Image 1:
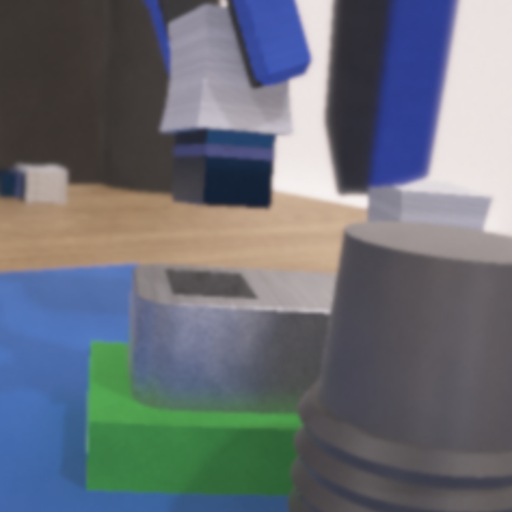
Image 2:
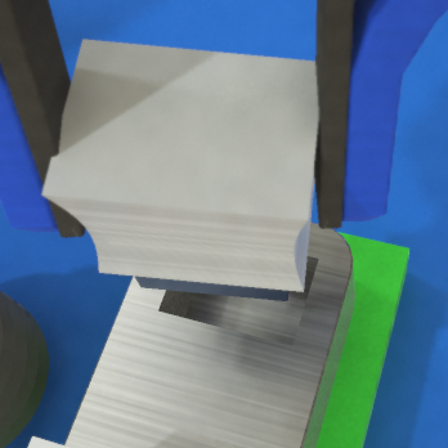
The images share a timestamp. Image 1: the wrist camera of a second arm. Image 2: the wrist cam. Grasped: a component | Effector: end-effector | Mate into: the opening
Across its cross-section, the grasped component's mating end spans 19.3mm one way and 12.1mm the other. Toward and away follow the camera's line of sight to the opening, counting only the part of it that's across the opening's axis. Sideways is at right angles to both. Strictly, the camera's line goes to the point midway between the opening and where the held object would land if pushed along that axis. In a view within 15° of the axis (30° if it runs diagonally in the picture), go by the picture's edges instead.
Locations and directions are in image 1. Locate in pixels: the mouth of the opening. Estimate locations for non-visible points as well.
(209, 283)
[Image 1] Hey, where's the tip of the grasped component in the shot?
(219, 205)
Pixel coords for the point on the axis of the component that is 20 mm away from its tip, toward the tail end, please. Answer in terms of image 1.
(226, 91)
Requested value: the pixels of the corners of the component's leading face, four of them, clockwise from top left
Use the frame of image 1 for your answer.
(173, 201), (233, 205), (268, 209), (203, 205)
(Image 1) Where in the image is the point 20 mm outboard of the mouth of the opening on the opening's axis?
(218, 170)
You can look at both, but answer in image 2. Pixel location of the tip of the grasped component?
(221, 254)
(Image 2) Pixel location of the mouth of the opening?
(239, 284)
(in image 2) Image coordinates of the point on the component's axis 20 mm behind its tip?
(205, 187)
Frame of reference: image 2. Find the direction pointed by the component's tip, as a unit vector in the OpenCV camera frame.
[-0.04, 0.38, 0.92]
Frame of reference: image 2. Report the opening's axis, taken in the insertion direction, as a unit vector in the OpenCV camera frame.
[0.07, 0.40, 0.91]
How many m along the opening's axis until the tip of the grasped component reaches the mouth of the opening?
0.014 m
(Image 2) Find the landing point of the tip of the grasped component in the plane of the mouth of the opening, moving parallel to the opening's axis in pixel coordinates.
(238, 289)
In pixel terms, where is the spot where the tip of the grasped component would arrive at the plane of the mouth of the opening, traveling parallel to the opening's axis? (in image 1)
(212, 283)
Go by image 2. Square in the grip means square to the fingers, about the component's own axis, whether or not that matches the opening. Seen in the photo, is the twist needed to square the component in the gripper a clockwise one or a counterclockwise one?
It's a counterclockwise twist.
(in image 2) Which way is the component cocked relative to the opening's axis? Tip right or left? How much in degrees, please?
5° left
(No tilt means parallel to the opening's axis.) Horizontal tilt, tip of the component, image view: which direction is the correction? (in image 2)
Right
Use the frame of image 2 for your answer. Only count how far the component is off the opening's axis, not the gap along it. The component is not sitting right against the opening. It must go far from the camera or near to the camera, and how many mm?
Far from the camera, by 1 mm.
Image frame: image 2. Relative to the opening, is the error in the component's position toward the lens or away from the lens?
Toward the lens
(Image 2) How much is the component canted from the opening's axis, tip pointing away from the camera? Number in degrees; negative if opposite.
+4
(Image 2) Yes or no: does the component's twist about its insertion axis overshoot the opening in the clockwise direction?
No
